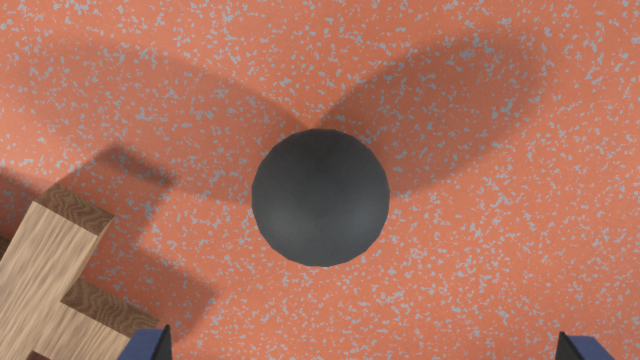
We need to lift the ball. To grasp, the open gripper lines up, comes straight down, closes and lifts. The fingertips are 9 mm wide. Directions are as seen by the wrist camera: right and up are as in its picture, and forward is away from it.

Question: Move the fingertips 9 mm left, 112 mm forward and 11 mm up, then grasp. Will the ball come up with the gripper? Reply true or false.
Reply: true

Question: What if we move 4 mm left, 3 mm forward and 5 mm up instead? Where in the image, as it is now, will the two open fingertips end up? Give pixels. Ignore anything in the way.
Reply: (153, 312) and (526, 318)

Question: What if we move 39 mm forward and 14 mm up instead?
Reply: (211, 245) and (492, 250)

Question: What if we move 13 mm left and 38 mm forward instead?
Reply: (156, 302) and (440, 307)

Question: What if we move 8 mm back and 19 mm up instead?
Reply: (160, 243) and (573, 250)
